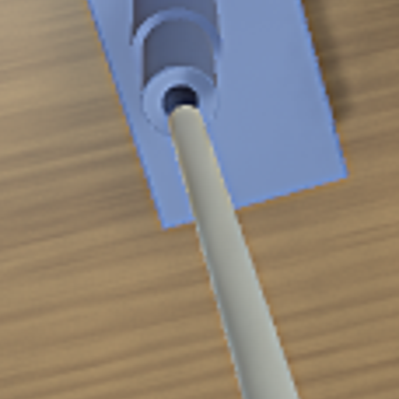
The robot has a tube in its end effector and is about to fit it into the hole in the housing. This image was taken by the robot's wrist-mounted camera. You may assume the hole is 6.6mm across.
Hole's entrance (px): [180, 102]
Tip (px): [185, 121]
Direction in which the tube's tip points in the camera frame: [-0.19, -0.21, 0.96]
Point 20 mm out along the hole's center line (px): [183, 155]
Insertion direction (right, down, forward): [-0.09, -0.28, 0.96]
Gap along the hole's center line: 7 mm
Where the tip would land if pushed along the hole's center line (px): [184, 104]

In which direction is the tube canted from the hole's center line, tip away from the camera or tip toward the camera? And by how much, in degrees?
Away, 4 degrees

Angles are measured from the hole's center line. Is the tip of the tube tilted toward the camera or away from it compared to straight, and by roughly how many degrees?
Away from the camera, 4°

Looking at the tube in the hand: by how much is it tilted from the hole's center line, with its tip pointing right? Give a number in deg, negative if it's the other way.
-5

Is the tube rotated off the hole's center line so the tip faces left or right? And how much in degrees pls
Left, 5 degrees
